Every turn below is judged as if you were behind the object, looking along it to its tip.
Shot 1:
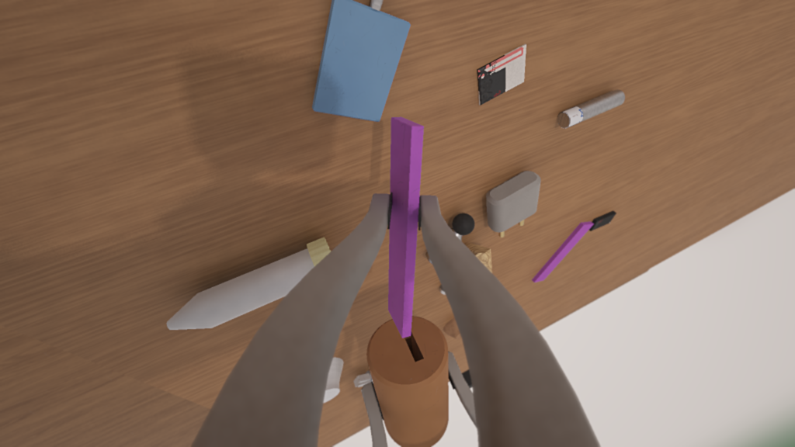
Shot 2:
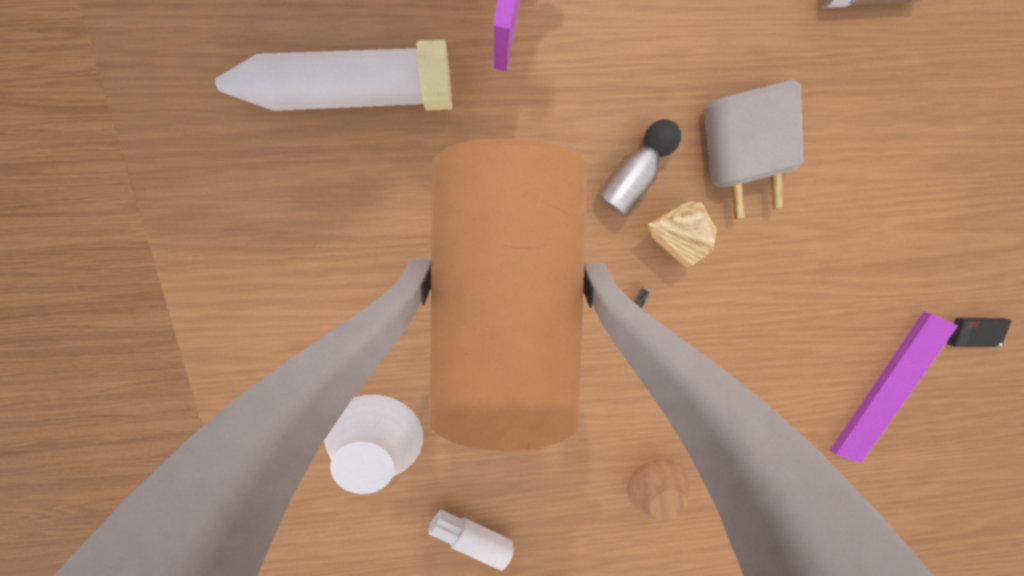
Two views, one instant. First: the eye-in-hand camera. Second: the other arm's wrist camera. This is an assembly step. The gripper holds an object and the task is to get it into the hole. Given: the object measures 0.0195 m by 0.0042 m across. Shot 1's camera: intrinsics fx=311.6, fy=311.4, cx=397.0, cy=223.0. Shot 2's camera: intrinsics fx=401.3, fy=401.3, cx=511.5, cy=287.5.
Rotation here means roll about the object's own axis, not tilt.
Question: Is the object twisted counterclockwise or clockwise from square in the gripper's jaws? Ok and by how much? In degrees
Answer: counterclockwise, 23°

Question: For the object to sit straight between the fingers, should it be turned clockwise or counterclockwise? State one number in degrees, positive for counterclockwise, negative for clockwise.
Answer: -23
